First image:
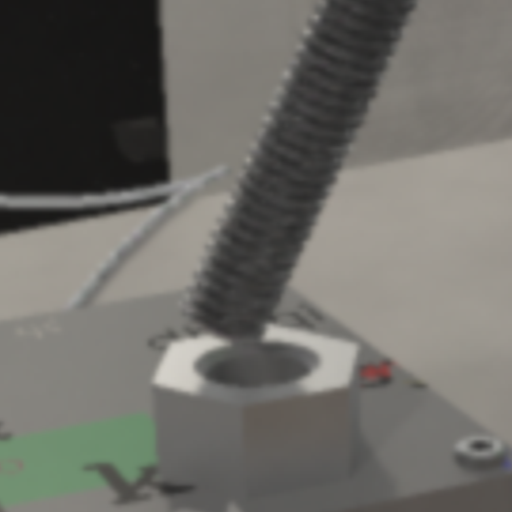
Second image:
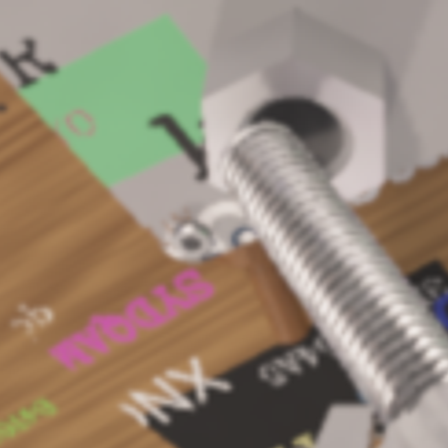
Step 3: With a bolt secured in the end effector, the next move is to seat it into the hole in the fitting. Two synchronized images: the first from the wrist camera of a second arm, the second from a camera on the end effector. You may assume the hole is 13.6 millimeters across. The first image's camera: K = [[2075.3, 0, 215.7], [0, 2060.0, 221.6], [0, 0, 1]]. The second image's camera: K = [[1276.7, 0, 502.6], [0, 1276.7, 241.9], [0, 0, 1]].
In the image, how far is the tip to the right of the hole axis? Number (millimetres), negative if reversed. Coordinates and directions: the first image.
-4.5

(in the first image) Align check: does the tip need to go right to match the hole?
yes

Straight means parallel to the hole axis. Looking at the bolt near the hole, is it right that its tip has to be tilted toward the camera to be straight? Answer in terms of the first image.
Yes

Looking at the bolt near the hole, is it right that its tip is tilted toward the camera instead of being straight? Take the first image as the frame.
No

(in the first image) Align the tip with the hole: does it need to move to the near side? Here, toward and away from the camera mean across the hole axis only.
yes

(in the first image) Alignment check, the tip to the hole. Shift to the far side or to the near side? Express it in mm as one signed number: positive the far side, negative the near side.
-1.9

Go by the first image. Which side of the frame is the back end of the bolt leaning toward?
Right

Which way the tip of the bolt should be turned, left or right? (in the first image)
It should be turned to the right.
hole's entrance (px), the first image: (257, 363)
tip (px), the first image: (220, 323)
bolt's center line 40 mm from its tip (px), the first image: (346, 46)
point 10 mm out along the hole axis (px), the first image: (253, 290)
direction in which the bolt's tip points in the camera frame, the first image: [-0.39, 0.86, 0.32]
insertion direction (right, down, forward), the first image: [0.05, 0.95, 0.30]
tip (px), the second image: (258, 158)
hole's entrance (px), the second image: (295, 143)
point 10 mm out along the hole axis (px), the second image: (292, 187)
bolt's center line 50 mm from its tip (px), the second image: (428, 396)
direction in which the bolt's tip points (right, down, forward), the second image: [-0.50, -0.57, 0.65]
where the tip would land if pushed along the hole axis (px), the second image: (260, 136)
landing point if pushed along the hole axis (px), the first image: (222, 359)

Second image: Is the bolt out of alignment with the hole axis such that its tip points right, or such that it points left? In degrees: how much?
left, 25.2 deg

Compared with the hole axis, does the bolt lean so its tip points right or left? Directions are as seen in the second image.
left
